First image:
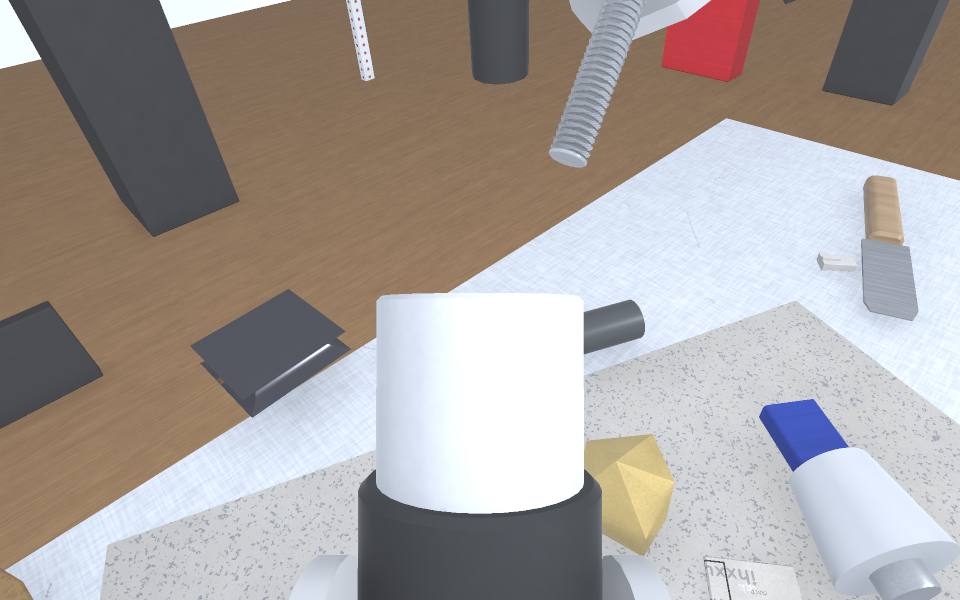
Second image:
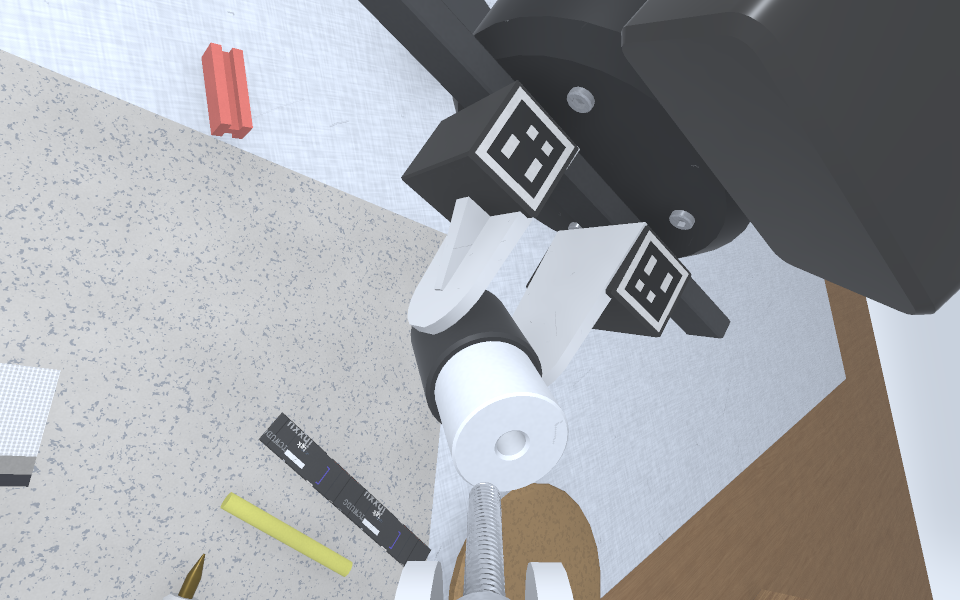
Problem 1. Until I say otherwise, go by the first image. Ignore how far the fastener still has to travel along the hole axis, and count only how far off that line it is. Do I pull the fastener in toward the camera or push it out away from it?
Pull it in toward the camera, 3.0 mm.
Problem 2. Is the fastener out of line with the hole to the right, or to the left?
right
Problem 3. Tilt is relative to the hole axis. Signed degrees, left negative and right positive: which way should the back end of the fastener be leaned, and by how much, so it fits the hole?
-20°
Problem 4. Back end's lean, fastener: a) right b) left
a
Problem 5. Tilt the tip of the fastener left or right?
Right
